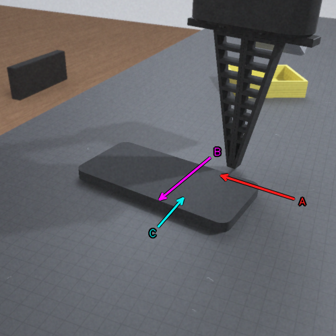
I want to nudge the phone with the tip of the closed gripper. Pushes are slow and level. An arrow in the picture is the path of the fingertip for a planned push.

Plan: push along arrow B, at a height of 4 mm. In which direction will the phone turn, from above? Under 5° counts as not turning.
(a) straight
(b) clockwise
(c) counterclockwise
b
